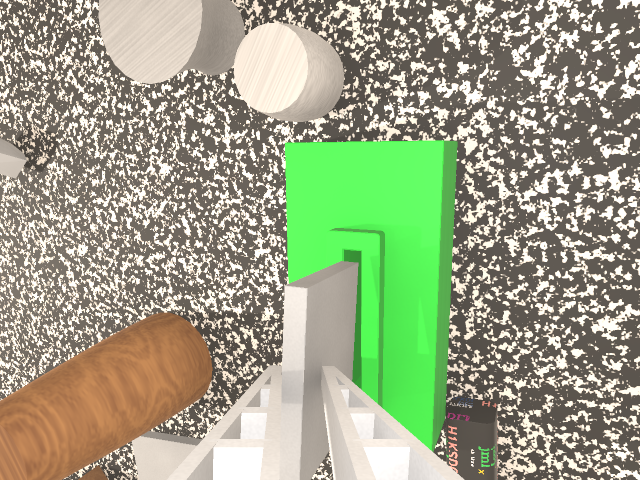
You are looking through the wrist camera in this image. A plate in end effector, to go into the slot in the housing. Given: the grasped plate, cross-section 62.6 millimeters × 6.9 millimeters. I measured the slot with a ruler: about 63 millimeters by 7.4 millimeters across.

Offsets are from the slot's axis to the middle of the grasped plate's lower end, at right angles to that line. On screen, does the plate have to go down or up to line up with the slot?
Up
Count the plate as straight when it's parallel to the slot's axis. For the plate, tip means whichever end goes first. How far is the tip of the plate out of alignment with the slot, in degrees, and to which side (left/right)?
4 degrees, left
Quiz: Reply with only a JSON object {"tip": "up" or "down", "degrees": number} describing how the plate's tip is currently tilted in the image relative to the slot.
{"tip": "down", "degrees": 5}
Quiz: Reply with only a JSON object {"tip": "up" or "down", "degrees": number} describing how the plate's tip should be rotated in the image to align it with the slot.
{"tip": "up", "degrees": 5}
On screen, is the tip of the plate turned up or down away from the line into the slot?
down
